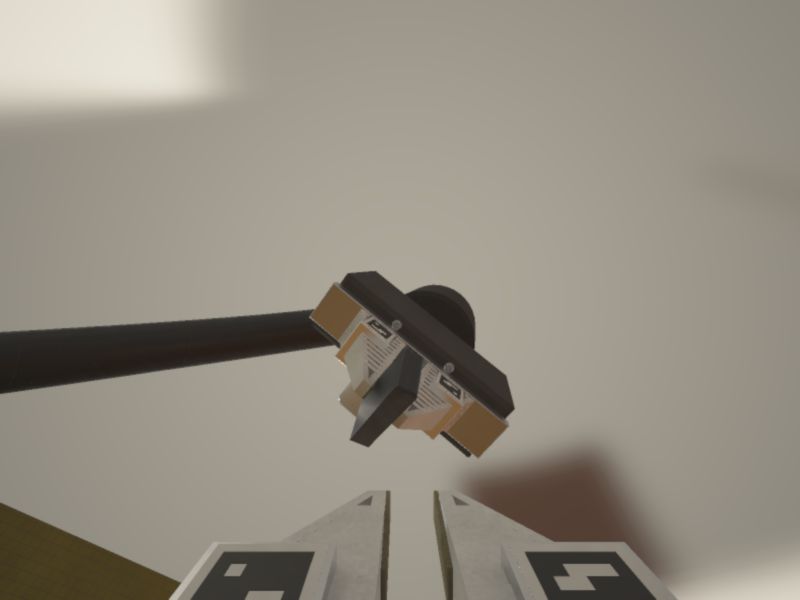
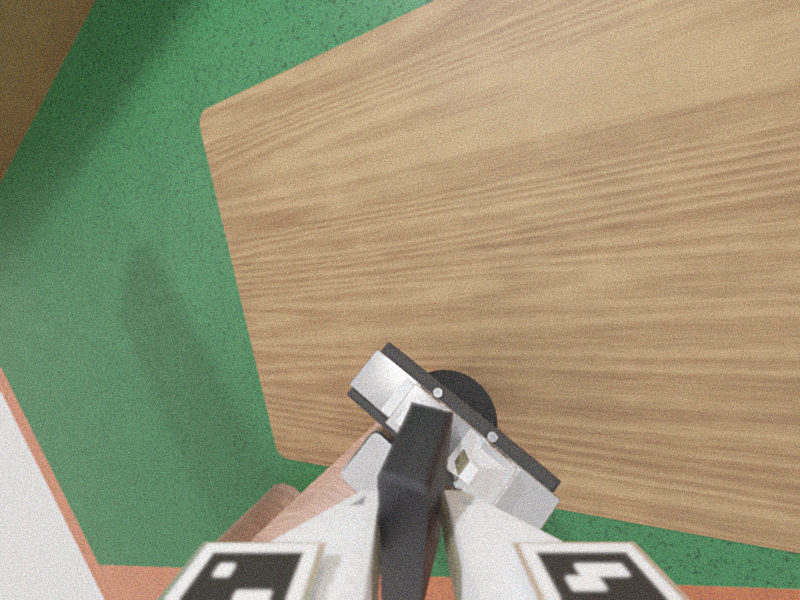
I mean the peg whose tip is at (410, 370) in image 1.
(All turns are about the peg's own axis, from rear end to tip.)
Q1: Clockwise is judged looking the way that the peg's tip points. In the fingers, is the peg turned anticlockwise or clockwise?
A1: Clockwise
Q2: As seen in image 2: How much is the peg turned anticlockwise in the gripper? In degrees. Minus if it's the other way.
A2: -20
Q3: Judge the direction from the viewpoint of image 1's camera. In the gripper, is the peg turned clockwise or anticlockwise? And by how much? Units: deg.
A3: Anticlockwise, 20°
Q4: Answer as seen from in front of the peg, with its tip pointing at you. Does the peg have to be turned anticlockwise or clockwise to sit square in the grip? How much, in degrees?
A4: Clockwise, 20°
